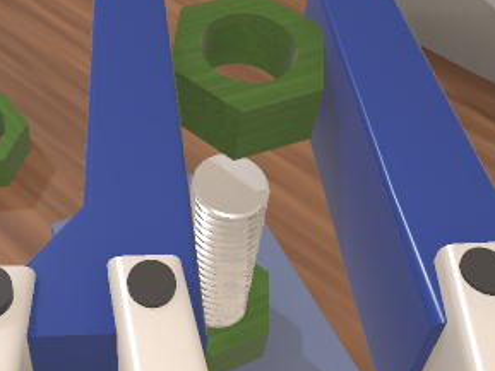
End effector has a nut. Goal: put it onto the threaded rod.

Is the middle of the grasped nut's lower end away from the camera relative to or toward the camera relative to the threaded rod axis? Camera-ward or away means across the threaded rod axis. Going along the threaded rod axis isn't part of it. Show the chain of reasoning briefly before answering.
Lower end at x=240, y=97, threaded rod at x=230, y=183
Gap along the axis ≈ 18.0 mm
Pushed straight on, it lands at x=229, y=173
Its miss has a component of 9.3 px away from the camera
Scale that way ≈ 5.43 px/mm
Offset = 9.3 / 5.43 = 1.7 mm
Answer: away
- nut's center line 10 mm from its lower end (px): x=248, y=47
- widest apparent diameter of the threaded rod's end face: 77 px
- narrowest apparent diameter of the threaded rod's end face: 63 px
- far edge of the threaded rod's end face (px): x=234, y=153
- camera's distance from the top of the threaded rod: 12.9 cm
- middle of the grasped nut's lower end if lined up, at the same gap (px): x=241, y=106
